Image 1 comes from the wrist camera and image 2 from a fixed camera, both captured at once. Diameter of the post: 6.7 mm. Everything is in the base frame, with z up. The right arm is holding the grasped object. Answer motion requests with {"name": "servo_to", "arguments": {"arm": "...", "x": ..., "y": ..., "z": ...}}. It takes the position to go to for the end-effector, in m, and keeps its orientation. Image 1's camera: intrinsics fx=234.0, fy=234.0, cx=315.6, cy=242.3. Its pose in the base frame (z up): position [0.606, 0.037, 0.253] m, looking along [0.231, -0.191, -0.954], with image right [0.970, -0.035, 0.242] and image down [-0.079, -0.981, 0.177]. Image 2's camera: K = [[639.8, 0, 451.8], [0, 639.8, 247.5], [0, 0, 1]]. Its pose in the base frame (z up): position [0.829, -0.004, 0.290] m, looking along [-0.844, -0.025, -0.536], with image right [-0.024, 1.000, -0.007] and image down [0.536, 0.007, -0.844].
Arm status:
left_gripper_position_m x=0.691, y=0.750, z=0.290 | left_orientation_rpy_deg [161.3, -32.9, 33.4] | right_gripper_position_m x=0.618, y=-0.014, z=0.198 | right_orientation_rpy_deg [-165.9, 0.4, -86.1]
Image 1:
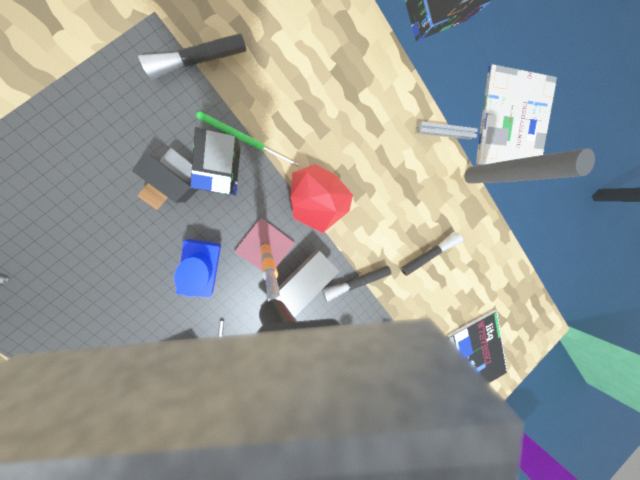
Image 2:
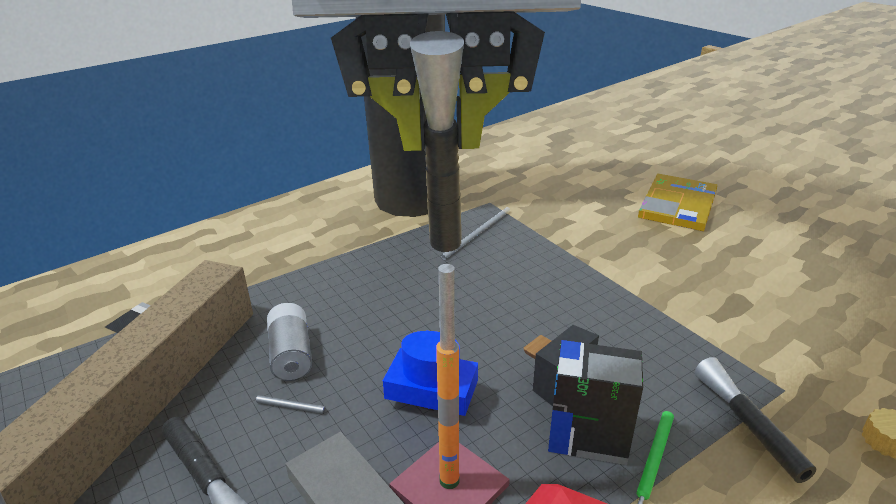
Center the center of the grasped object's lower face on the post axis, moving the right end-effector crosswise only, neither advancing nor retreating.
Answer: {"name": "servo_to", "arguments": {"arm": "right", "x": 0.620, "y": -0.014, "z": 0.198}}
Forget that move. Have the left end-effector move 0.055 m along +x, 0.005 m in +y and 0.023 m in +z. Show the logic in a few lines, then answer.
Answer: Now at x=0.691, y=0.750, z=0.290
Move by x=0.055, y=0.005, z=0.023
x: 0.691 + 0.055 = 0.746
y: 0.750 + 0.005 = 0.755
z: 0.290 + 0.023 = 0.313
Answer: {"name": "servo_to", "arguments": {"arm": "left", "x": 0.746, "y": 0.755, "z": 0.313}}
